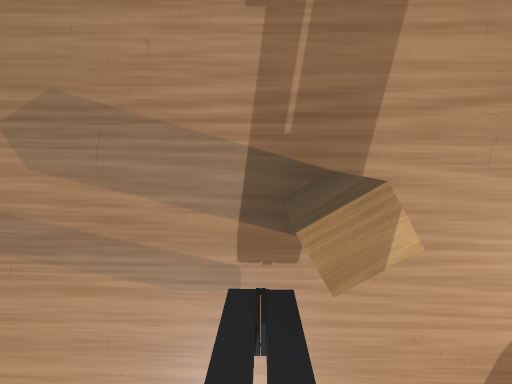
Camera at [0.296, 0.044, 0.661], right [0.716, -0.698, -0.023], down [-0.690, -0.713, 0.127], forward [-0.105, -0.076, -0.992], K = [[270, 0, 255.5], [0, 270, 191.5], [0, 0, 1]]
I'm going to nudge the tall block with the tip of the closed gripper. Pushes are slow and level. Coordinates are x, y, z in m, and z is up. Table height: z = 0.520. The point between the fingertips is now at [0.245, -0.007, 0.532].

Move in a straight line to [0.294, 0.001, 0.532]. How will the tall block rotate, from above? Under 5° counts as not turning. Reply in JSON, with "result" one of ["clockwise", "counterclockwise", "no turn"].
{"result": "counterclockwise"}

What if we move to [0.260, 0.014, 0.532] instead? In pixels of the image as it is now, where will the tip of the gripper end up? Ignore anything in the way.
[252, 251]

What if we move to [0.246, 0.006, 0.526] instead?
[244, 275]

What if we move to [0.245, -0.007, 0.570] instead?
[260, 354]
